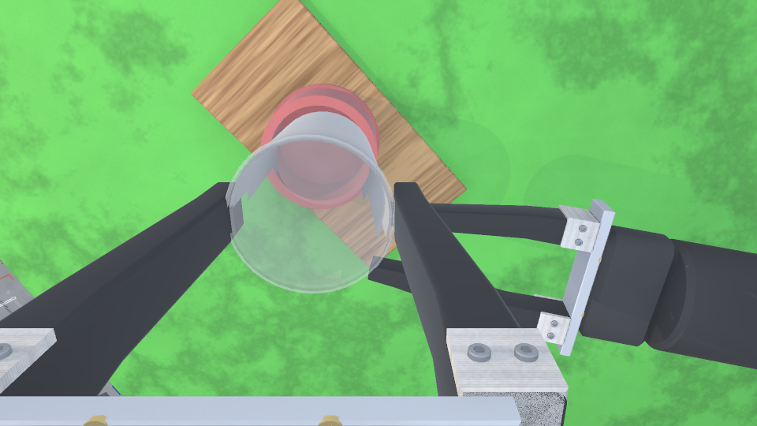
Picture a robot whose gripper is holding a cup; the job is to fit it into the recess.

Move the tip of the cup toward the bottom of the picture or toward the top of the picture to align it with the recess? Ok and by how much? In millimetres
Down, 4 mm
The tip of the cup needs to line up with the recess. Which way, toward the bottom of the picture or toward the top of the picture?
Down
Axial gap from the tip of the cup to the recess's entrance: 26 mm
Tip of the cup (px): (323, 160)
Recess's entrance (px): (319, 154)
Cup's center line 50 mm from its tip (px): (316, 193)
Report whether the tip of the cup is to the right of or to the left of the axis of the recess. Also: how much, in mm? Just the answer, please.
Right, 5 mm
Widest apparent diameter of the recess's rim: 99 px
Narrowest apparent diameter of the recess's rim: 93 px
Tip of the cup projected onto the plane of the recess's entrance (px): (327, 147)
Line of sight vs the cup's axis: 16 degrees
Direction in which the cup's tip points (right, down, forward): [-0.05, -0.36, 0.93]
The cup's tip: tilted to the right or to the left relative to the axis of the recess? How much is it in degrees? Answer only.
Left, 1 degree
